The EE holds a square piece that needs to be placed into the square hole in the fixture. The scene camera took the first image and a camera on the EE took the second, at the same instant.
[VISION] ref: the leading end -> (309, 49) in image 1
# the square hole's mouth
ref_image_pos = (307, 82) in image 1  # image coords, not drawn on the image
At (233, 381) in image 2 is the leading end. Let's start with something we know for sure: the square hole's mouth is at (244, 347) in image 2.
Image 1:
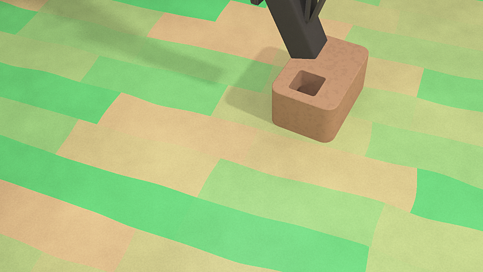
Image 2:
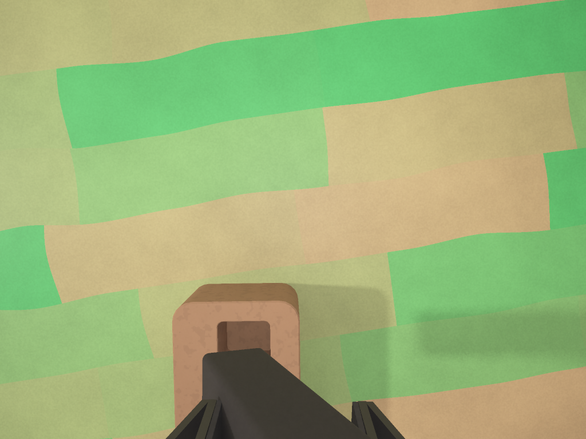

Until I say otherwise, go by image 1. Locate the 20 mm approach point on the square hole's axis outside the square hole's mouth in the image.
(308, 55)

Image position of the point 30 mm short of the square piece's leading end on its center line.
(290, 3)

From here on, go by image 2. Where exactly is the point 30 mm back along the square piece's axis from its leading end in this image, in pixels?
(270, 430)

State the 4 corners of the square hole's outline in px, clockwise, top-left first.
(217, 321), (270, 321), (270, 372), (218, 373)

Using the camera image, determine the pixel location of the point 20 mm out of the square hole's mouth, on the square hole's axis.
(236, 373)

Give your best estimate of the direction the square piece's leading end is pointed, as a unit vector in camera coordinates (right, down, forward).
[-0.37, 0.04, 0.93]

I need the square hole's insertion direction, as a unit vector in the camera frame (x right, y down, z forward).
[-0.01, -0.06, 1.00]

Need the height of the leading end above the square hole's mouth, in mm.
24 mm

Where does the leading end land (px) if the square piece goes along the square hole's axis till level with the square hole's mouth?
(243, 347)

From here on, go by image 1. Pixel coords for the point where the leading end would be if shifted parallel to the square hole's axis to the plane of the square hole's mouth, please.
(307, 82)

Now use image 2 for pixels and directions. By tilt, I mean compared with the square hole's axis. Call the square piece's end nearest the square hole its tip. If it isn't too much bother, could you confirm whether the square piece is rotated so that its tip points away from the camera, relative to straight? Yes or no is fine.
Yes

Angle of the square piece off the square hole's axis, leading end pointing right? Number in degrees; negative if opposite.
-18.5

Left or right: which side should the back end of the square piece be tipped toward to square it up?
Left

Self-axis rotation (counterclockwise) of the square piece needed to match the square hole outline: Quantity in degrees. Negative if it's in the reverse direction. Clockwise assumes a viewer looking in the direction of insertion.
1.6

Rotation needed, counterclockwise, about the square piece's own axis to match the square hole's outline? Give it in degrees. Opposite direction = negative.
1.6

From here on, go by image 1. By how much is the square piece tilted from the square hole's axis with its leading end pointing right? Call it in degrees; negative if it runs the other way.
21.5
